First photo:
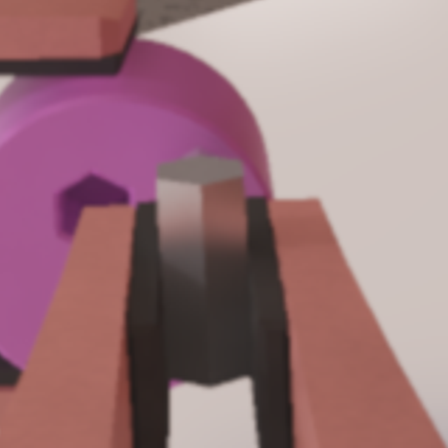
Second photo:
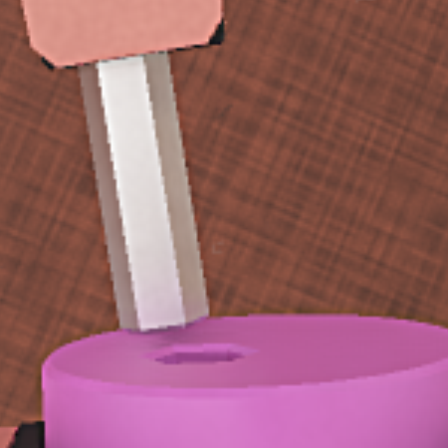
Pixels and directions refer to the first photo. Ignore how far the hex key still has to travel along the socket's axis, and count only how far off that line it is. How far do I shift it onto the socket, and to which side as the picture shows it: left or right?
9 mm to the left

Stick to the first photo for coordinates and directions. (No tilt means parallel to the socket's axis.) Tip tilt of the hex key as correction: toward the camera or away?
As correction, the tip should be tilted 6.4° toward the camera.

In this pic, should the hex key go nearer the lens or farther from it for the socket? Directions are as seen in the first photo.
Farther
